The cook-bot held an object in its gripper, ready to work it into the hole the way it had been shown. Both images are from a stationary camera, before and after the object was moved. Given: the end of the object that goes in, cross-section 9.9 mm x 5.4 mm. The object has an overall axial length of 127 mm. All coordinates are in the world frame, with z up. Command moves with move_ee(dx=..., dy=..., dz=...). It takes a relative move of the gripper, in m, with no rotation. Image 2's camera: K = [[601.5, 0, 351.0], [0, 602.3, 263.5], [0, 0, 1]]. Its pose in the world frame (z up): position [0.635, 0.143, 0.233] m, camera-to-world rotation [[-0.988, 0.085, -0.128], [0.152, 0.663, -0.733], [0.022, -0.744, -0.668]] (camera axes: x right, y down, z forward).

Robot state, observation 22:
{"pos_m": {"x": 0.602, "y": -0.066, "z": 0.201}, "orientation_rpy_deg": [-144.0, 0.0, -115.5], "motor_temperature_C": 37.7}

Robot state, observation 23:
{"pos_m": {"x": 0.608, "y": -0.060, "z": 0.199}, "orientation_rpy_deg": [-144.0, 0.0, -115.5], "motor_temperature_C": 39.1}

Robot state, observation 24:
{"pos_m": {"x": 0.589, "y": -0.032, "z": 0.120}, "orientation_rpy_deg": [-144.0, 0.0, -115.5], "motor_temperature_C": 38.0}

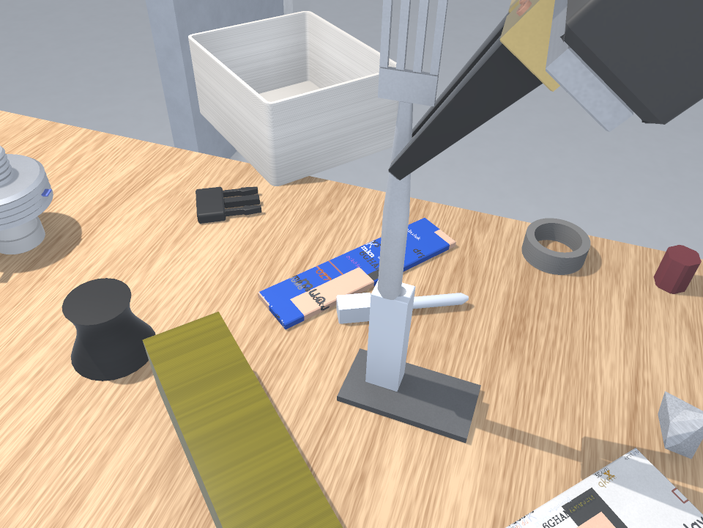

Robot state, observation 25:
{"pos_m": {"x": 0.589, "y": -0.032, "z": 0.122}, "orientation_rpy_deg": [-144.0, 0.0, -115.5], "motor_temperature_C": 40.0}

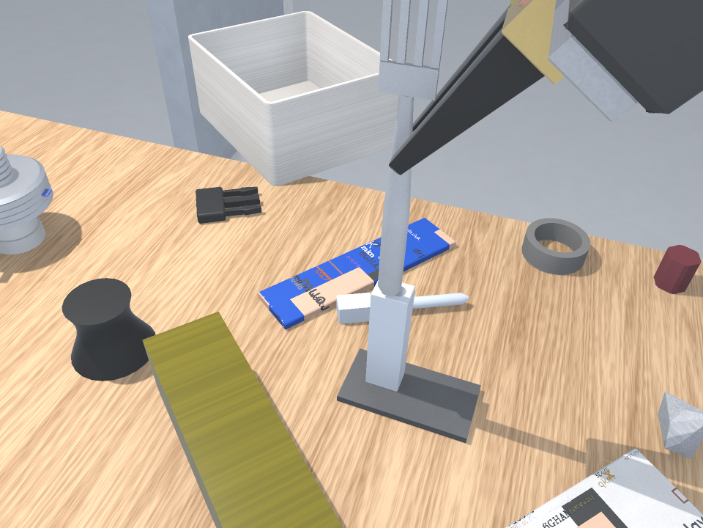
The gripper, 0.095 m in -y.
move_ee(dx=0.000, dy=-0.095, dz=0.000)

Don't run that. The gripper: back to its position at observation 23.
move_ee(dx=0.019, dy=-0.028, dz=0.077)

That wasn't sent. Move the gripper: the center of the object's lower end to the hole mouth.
move_ee(dx=-0.003, dy=-0.004, dz=-0.002)
